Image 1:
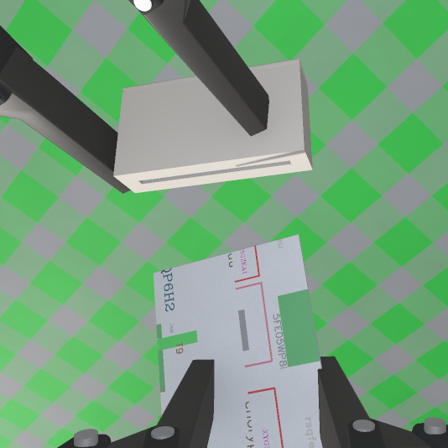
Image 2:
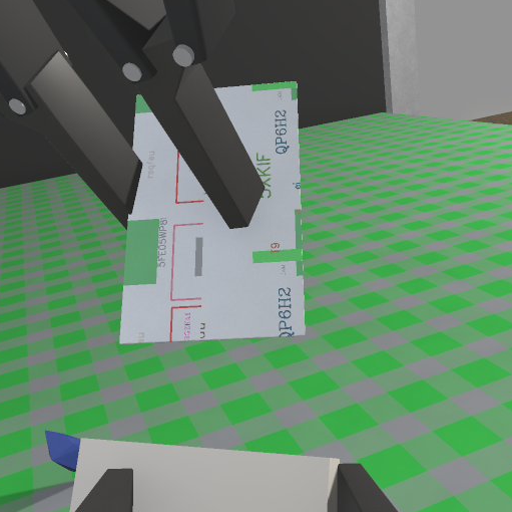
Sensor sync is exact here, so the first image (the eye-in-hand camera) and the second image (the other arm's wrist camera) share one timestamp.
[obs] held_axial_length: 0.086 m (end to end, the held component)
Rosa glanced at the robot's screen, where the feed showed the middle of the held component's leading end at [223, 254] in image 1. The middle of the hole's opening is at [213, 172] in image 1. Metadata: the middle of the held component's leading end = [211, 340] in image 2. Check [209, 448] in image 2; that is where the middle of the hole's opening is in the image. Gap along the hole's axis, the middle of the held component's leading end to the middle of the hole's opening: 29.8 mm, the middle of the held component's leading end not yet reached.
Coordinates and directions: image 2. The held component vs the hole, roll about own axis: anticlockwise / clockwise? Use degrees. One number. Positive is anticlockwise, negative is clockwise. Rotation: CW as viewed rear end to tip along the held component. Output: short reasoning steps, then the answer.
Across its tip, its midline runs from [124, 344] to [300, 336]
Matched to the hole, that would run from [129, 347] to [298, 332]
So it's rolled about 8° anticlockwise
Answer: 8
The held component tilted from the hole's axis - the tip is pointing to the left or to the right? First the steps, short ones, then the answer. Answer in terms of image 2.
Tip at [211, 340]
50 mm back along its center line: [213, 184]
If it were straight, that would be at [228, 179]
The difference has a component of 13.8 px to the left
At about 3.24 px/mm, that's 13.8 / 3.24 = 4.3 mm
Its rear end leans asin(4.3 / 50) = 5° that way, so its tip points to the right
Answer: right
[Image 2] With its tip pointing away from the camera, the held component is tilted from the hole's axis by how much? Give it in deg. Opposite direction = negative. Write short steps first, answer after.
Tip at [211, 340]
50 mm back along its center line: [213, 184]
If it were straight, that would be at [228, 179]
The difference has a component of 5.7 px further from the camera
At about 1.34 px/mm, that's 5.7 / 1.34 = 4.3 mm
Its rear end leans asin(4.3 / 50) = 5° that way, so its tip points nearer to the camera
Answer: -5
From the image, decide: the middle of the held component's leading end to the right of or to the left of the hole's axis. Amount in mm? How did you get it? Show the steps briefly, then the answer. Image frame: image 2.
Tip at [211, 340], hole at [209, 448]
Gap along the axis ≈ 29.8 mm
Pushed straight in, it lands at [199, 447]
Its miss has a component of 9.4 px to the left
Scale that way ≈ 3.69 px/mm
Offset = 9.4 / 3.69 = 2.5 mm
Answer: left, 2.5 mm
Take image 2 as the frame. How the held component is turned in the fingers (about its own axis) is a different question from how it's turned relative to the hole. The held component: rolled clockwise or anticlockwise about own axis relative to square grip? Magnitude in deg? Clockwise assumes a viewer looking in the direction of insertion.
anticlockwise, 23 deg
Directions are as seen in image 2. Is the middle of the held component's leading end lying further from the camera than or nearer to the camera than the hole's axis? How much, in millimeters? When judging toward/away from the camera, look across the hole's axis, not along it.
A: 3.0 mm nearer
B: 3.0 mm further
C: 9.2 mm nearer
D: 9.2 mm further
B
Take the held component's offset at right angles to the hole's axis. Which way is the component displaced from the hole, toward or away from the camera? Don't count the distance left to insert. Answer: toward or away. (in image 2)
away
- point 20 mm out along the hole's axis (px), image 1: [212, 225]
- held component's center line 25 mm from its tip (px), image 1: [232, 329]
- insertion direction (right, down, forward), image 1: [-0.05, -0.92, 0.40]
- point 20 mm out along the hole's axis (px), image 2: [216, 374]
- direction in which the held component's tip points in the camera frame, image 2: [0.02, 0.94, -0.33]
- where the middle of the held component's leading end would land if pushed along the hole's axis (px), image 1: [224, 173]
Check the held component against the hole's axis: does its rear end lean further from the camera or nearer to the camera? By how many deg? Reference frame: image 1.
0 deg
